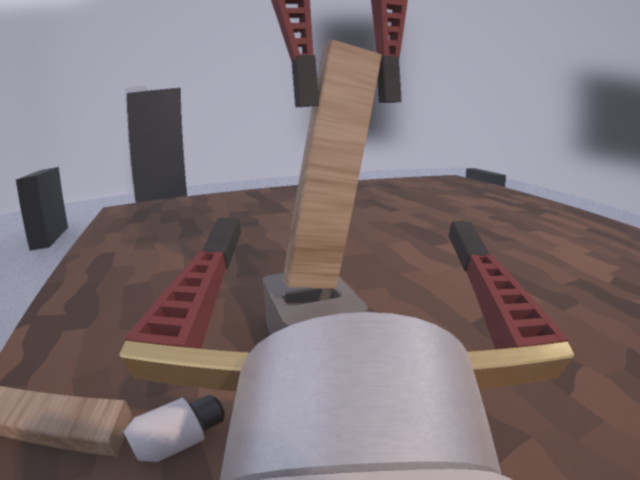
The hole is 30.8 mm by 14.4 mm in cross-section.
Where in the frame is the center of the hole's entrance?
(311, 294)
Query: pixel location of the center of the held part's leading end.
(309, 283)
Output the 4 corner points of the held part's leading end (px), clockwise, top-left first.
(282, 278), (329, 279), (337, 288), (287, 287)
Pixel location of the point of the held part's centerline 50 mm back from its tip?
(326, 190)
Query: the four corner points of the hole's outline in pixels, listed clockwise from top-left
(281, 293), (332, 285), (342, 296), (288, 305)
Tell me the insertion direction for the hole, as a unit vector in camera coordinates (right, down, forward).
[0.01, 0.95, 0.33]
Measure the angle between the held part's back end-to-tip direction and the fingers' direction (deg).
15.2°
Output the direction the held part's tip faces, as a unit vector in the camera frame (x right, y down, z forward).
[-0.18, 0.95, 0.26]
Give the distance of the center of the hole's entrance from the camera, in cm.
20.0 cm
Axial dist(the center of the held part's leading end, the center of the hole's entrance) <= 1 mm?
no
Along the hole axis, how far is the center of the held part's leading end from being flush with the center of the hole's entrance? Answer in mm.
9.3 mm
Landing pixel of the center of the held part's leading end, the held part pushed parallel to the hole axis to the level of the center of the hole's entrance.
(310, 298)
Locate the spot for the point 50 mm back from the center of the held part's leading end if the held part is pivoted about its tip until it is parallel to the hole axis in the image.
(307, 189)
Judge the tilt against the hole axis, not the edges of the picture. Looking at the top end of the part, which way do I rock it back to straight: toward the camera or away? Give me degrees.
Toward the camera, 3.3°
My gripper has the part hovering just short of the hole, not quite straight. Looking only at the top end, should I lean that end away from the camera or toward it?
Toward the camera.
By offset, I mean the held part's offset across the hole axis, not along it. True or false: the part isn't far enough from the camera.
True
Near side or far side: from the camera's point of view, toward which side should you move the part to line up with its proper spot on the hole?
Far side
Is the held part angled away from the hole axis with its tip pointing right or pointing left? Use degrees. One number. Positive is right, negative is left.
-10.8
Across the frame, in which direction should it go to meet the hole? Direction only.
right
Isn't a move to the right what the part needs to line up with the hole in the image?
Yes
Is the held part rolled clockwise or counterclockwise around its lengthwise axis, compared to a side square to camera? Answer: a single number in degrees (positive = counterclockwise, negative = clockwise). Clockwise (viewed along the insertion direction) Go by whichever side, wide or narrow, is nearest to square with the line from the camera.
22.1
